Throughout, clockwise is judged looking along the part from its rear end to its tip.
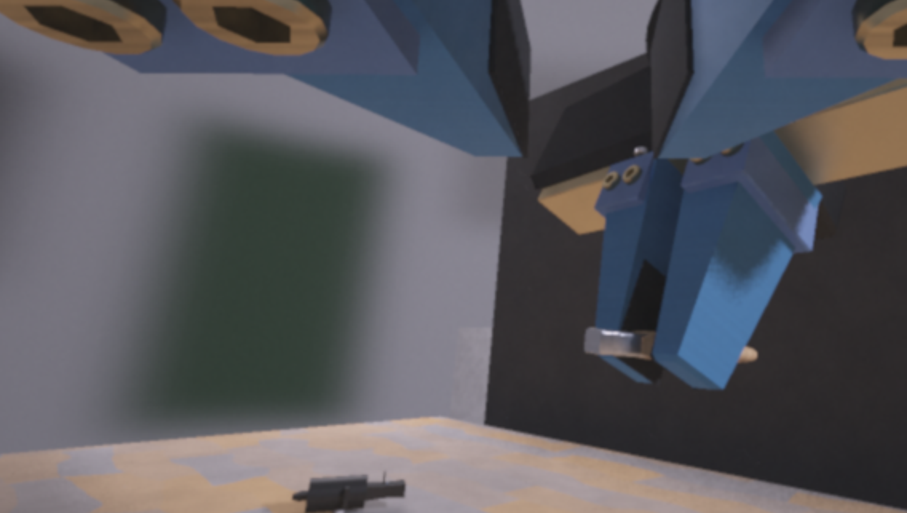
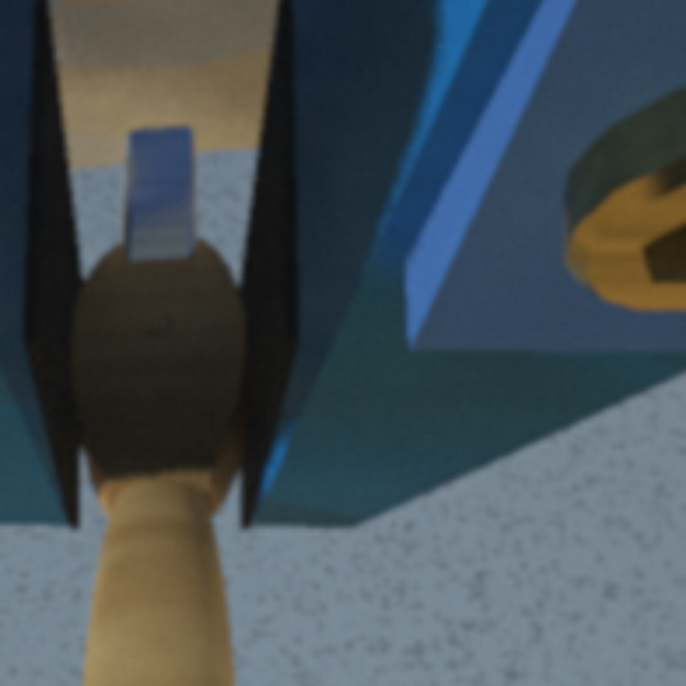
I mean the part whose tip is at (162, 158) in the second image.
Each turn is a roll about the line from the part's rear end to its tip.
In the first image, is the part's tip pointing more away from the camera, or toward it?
toward
